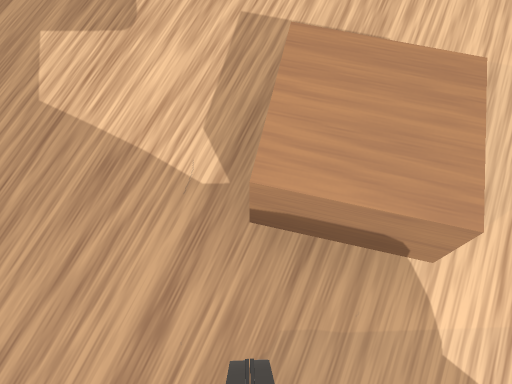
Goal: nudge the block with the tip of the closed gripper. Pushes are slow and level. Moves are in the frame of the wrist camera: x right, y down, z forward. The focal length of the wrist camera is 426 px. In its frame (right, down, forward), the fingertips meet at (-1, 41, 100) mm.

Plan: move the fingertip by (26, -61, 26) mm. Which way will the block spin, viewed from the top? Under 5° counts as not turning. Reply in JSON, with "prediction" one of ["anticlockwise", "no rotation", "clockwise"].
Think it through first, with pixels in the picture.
The push goes from (249, 367) to (339, 124).
In the picture, it goes mostly up.
The center of mass is at (362, 143). Projected to the push's height, it's at (359, 151).
The push's line passes left of the center of mass.
Pushing up, left of the center of mass, turns it clockwise.
Answer: {"prediction": "clockwise"}
